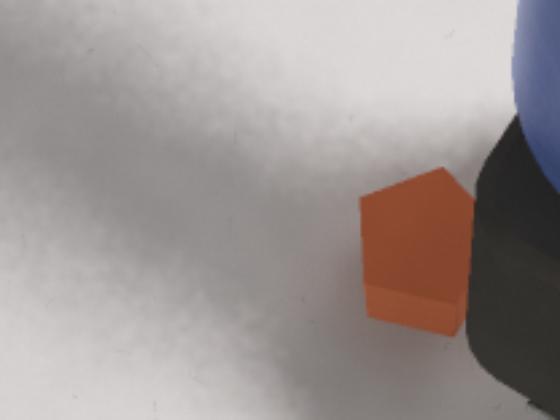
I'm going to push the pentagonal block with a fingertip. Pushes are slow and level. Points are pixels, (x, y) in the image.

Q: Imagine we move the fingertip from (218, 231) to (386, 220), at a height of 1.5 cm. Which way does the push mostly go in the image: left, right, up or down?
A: right

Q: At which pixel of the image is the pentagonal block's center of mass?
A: (425, 253)

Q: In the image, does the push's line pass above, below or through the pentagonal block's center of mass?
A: Above it

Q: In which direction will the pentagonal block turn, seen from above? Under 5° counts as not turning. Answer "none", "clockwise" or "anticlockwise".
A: clockwise
